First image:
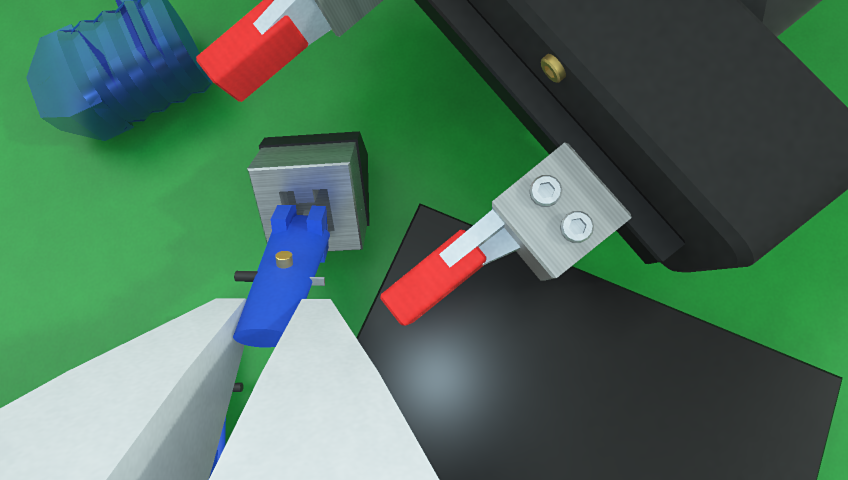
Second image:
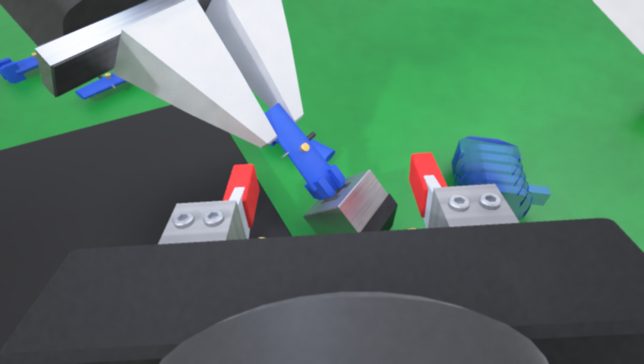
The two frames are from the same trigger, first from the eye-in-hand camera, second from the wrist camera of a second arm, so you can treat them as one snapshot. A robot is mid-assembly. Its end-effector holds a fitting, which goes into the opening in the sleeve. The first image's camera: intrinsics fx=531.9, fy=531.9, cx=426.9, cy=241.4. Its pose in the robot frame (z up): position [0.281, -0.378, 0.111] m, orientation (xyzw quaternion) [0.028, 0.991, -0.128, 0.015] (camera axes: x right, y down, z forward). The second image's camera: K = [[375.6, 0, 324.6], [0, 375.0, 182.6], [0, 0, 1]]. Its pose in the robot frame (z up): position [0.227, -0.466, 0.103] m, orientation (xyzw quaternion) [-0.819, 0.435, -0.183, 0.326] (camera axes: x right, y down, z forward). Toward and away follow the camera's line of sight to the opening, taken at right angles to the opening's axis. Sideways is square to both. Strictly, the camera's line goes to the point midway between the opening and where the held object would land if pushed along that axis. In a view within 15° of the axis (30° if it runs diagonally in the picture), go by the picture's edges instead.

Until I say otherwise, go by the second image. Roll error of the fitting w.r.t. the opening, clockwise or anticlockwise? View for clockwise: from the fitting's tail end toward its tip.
Clockwise
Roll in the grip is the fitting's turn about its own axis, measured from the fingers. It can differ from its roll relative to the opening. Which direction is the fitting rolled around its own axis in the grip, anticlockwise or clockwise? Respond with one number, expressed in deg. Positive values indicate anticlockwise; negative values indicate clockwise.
-1
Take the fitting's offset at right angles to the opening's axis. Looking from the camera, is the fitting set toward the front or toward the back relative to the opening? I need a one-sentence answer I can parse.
It is set toward the back.
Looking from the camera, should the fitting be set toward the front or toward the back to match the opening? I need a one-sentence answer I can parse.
It should be set toward the front.
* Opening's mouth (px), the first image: (307, 211)
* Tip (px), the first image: (305, 222)
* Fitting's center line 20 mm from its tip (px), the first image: (286, 271)
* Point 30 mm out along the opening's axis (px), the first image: (277, 291)
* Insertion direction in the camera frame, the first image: [-0.01, -0.52, 0.85]
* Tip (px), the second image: (332, 191)
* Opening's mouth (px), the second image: (335, 193)
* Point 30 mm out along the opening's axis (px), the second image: (287, 130)
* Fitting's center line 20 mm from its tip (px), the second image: (301, 151)
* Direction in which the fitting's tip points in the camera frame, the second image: [0.59, 0.77, 0.23]
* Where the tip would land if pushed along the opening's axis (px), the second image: (333, 193)
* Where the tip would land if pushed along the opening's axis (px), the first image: (305, 220)
